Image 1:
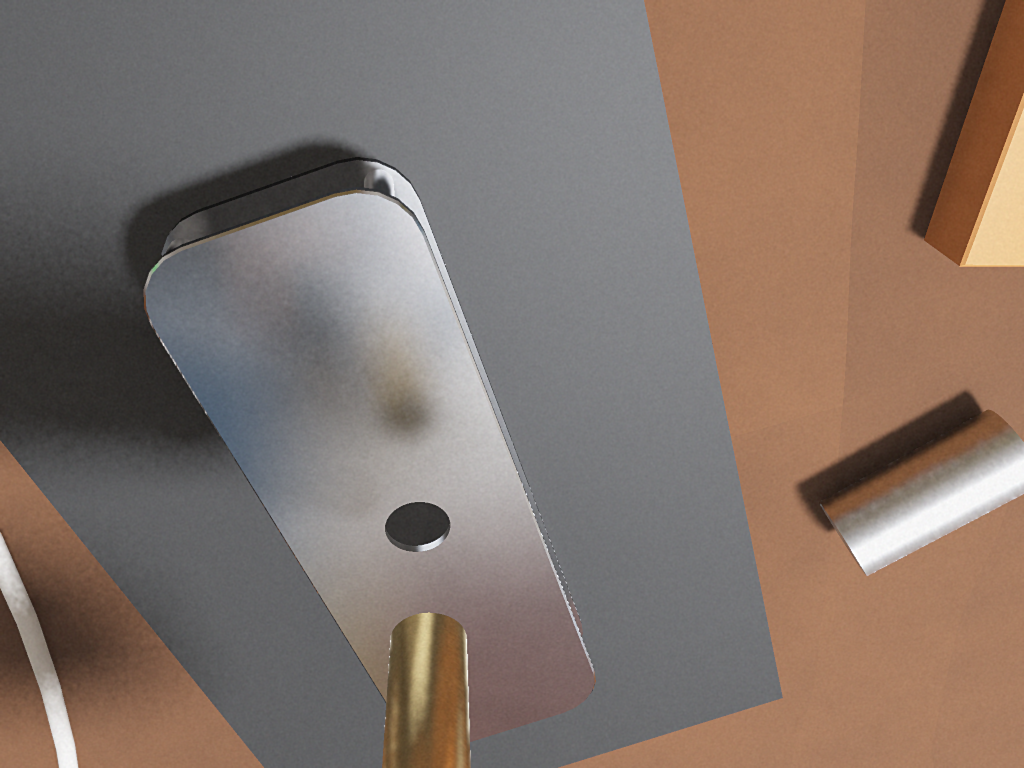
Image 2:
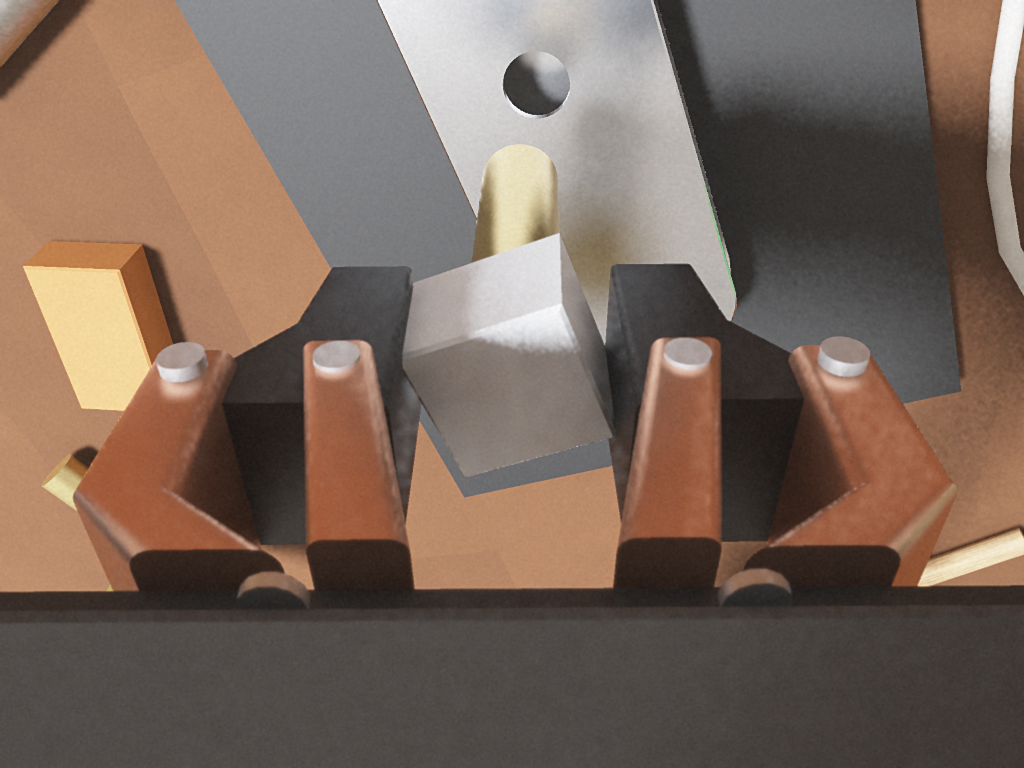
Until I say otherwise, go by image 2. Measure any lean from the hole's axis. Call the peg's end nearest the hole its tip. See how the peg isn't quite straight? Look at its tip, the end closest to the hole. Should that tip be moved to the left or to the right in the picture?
Right
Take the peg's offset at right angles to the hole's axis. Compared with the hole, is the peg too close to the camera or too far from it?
Too far
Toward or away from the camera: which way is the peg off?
Away from the camera
